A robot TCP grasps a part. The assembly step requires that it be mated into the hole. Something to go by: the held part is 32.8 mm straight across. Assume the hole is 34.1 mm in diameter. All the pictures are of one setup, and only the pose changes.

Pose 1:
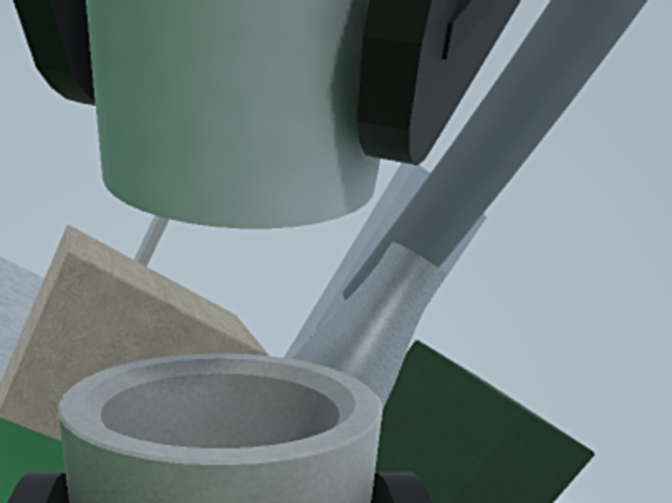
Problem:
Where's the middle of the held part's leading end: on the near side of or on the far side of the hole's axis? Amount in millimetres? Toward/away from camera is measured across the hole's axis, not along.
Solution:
0.6 mm to the near side
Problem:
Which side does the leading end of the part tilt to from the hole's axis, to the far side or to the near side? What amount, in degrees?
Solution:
16° to the far side

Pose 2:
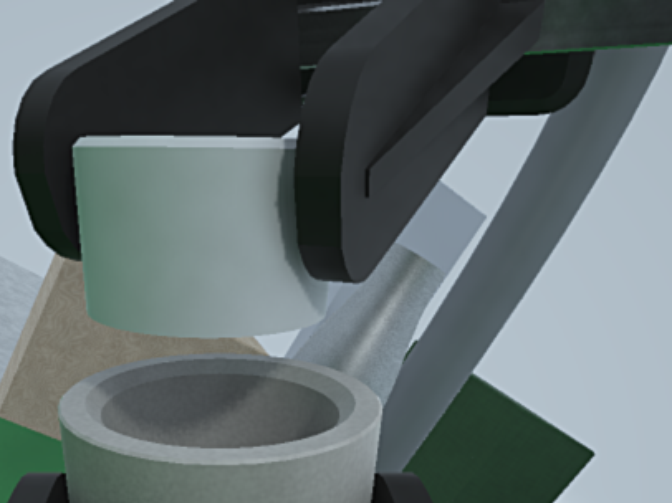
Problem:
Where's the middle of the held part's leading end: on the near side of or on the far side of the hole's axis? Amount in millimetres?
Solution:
3.1 mm to the far side
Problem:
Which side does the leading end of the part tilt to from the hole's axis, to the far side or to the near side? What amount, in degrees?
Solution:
0°

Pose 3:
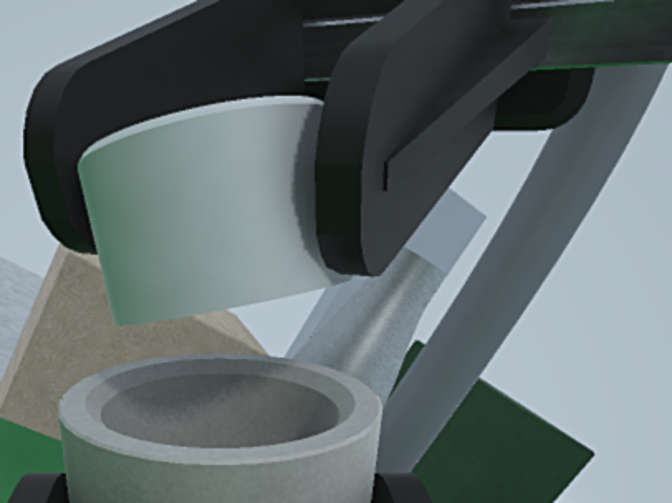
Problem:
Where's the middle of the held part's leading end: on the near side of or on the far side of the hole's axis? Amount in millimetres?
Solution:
2.9 mm to the far side
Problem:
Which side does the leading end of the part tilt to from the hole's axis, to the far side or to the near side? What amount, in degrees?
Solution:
8° to the near side

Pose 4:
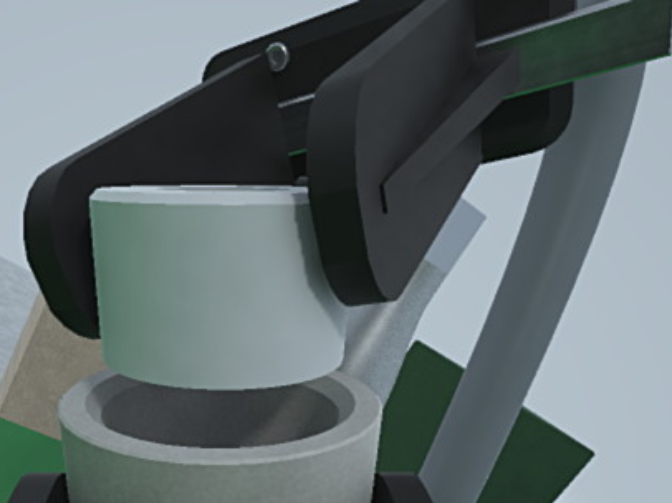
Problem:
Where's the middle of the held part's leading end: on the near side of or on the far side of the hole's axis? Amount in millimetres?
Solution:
0.2 mm to the near side
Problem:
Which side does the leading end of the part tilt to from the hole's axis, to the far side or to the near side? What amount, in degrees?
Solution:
0°

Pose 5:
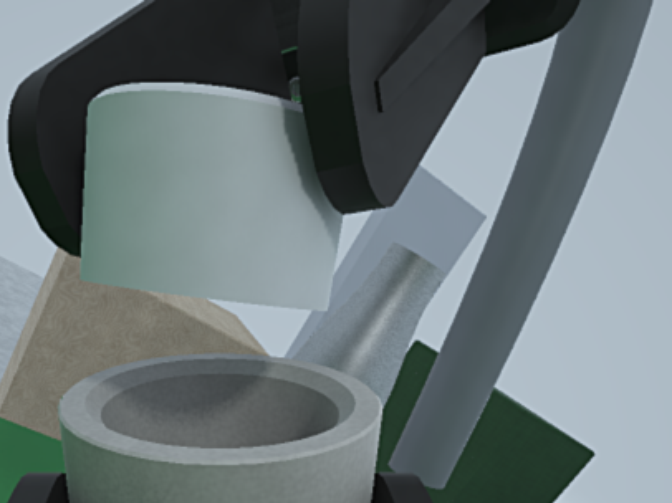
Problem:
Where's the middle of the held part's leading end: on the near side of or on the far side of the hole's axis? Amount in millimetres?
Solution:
0.8 mm to the far side
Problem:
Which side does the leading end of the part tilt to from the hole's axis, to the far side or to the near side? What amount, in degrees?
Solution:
9° to the near side

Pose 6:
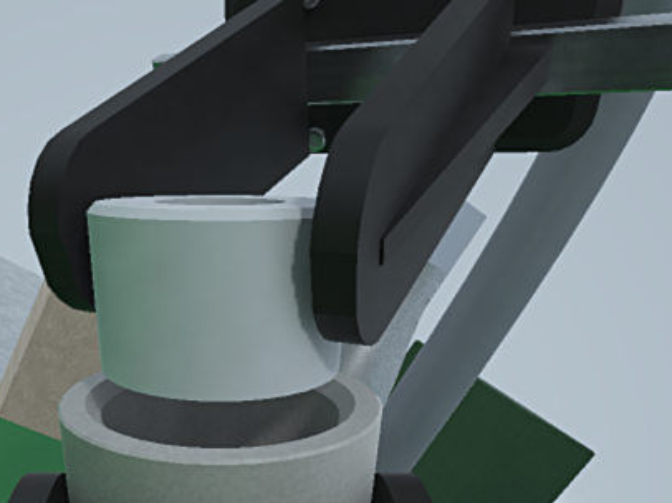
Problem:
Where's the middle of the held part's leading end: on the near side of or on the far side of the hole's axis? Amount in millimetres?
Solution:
0.0 mm
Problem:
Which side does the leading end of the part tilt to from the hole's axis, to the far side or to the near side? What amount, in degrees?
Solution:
0°
